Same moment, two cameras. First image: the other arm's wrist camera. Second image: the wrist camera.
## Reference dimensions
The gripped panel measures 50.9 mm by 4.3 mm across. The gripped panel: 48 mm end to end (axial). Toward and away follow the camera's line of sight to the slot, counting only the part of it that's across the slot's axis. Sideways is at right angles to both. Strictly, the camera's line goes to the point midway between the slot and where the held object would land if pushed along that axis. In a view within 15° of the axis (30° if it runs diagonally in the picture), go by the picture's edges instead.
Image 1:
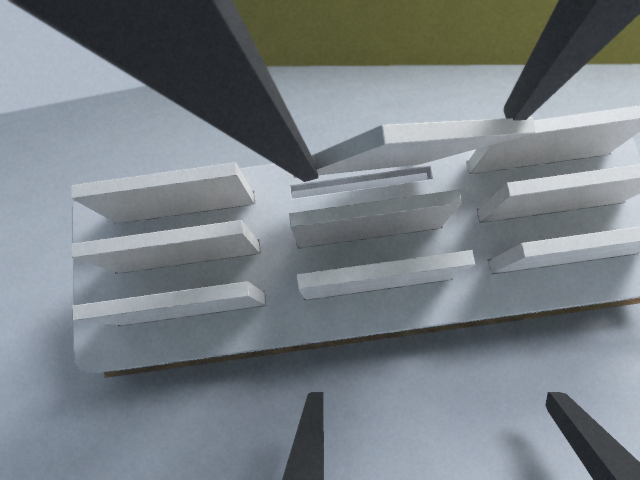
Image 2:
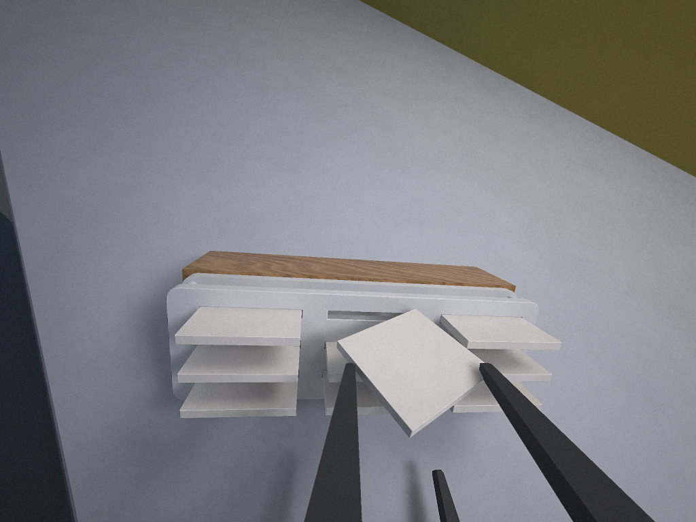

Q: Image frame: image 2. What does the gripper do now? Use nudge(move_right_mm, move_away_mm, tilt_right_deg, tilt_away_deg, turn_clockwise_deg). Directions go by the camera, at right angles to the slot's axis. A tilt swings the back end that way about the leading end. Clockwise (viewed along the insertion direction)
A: nudge(-0.2, 1.5, -17, -27, 5)
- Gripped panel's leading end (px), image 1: (360, 164)
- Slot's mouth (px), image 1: (360, 182)
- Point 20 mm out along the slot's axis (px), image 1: (363, 161)
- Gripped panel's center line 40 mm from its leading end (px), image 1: (445, 136)
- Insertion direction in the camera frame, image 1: [0.03, 0.23, 0.97]
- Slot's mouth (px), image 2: (373, 316)
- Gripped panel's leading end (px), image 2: (379, 326)
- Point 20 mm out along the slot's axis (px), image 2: (382, 334)
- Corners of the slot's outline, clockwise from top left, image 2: (327, 310), (418, 314), (417, 321), (327, 319)
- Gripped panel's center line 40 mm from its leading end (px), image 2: (441, 386)
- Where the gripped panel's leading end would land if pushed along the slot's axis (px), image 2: (373, 314)
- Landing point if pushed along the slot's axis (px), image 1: (358, 179)
